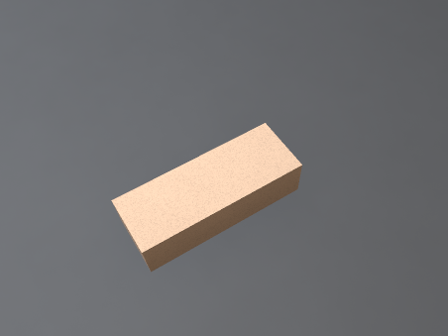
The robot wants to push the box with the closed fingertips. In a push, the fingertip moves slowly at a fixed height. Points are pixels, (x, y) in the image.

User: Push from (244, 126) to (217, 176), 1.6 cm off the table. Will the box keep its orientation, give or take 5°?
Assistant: No
